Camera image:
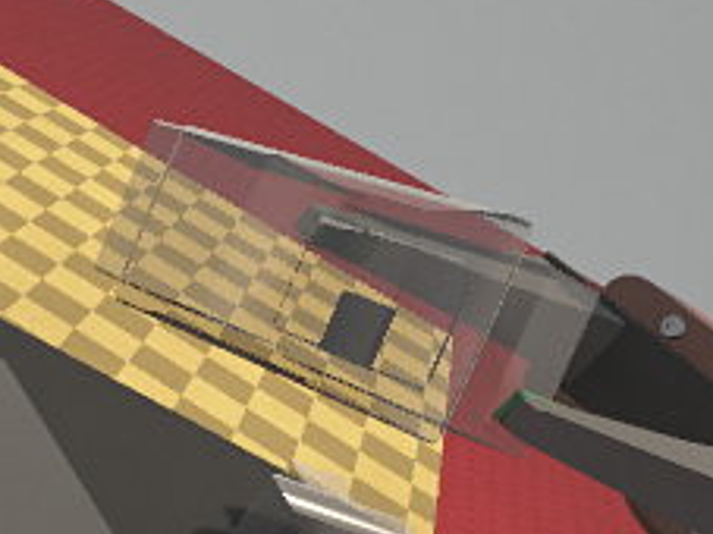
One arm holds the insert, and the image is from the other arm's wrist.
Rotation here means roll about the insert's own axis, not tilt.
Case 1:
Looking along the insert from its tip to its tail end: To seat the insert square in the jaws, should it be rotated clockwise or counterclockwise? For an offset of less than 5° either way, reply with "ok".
Clockwise
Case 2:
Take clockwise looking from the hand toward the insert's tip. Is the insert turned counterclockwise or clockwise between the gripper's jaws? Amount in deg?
Clockwise, 20°
